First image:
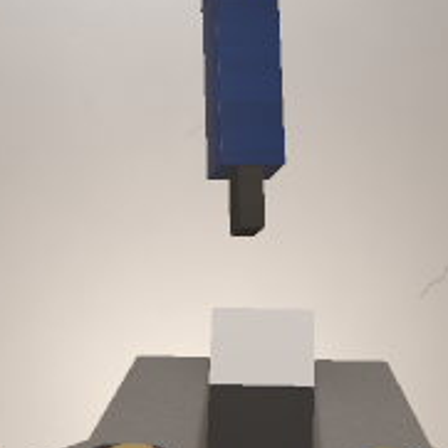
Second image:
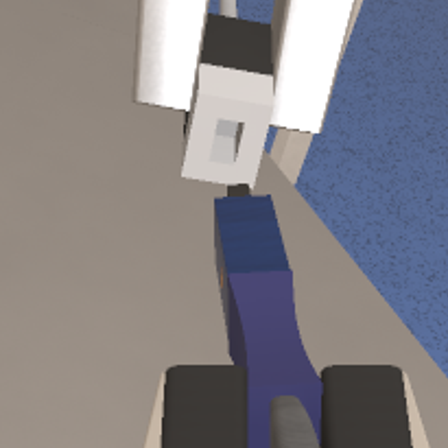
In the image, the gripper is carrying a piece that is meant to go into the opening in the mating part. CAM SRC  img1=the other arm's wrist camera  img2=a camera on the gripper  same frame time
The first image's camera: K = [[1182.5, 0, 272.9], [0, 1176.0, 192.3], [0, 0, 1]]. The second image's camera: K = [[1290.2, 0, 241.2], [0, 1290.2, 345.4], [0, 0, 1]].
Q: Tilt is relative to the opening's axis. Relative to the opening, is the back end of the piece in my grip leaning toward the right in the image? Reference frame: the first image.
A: No

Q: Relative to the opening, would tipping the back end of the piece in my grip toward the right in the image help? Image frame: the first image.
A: Yes

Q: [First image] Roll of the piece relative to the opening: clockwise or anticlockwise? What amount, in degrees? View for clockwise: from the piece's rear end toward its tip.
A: anticlockwise, 11°

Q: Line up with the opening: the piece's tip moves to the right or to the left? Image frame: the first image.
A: right

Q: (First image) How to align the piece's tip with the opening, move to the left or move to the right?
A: right

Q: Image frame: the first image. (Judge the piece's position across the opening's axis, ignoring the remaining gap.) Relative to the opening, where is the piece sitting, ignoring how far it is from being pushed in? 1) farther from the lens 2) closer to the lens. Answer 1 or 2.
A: 1

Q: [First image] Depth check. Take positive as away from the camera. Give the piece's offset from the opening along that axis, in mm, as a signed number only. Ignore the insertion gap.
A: +2.0

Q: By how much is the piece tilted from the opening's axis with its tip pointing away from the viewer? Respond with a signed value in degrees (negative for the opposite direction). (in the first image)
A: 10
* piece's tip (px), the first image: [247, 232]
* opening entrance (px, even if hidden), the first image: [263, 325]
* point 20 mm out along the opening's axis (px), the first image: [267, 161]
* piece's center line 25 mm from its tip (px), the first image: [240, 28]
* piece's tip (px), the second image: [237, 204]
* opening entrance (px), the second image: [226, 142]
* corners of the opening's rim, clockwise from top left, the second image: [218, 118], [244, 123], [234, 165], [208, 161]
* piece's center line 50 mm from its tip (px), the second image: [281, 415]
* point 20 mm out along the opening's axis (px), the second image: [225, 226]
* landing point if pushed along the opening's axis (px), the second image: [237, 156]
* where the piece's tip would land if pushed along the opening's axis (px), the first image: [244, 329]

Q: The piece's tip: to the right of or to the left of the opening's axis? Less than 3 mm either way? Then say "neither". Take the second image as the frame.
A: neither

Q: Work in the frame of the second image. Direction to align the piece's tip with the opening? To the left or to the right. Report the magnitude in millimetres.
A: left, 1.7 mm
